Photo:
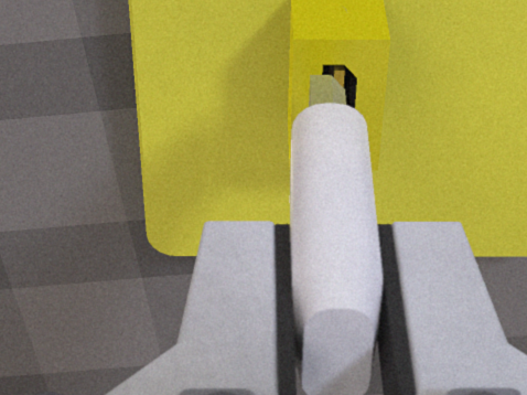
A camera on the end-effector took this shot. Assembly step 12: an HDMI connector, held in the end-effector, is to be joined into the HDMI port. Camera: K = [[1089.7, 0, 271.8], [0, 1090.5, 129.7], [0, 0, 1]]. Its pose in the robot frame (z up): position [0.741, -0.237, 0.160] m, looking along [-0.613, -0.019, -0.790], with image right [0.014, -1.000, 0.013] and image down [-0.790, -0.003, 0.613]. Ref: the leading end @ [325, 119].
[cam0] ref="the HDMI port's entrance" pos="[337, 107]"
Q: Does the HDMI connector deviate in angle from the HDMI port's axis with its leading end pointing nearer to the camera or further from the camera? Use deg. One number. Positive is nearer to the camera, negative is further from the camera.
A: -3
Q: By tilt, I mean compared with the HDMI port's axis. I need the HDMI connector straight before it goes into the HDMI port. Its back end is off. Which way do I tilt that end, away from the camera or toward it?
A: Away from the camera.
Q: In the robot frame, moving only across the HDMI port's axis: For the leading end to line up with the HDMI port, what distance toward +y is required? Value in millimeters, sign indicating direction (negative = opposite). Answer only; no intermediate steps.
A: -2.2
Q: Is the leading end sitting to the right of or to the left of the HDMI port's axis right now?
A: left
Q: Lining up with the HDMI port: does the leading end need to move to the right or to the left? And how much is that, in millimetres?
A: right, 1.8 mm
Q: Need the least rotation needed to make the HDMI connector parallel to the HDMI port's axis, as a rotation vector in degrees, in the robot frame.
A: [1, -3, 0]
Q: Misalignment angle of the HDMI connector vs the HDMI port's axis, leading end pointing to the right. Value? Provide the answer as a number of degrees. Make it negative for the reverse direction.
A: 1
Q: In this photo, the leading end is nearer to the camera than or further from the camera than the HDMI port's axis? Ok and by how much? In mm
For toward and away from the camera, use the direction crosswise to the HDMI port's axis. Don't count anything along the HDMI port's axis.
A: nearer, 3.4 mm
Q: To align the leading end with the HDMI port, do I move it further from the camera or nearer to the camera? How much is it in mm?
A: further, 3.4 mm
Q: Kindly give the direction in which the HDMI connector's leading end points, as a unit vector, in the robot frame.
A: [-0.05, -0.02, -1.00]
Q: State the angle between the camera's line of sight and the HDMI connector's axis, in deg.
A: 35°
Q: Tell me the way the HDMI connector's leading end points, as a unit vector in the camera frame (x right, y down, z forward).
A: [0.01, -0.58, 0.82]
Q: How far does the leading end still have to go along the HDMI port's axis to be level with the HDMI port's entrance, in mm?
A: 6.9 mm
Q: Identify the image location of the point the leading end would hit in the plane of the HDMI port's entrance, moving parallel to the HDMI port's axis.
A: [322, 88]
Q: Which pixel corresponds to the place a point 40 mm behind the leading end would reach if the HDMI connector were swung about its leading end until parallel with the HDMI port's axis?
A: [345, 360]
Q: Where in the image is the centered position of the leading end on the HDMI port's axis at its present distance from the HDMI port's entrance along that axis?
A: [340, 139]
